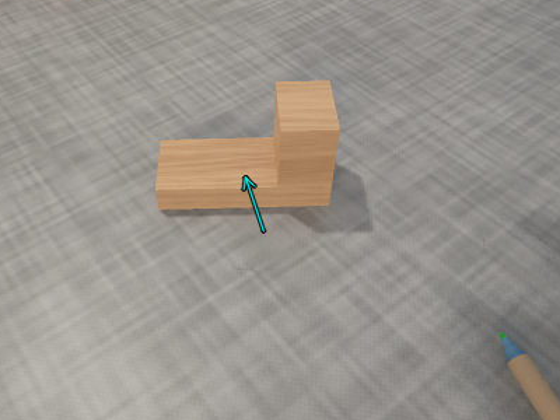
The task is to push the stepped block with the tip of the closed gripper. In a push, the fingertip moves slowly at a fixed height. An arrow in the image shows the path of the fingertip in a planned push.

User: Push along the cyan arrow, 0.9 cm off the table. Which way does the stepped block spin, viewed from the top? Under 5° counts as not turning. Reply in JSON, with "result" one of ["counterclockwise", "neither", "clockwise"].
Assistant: {"result": "clockwise"}
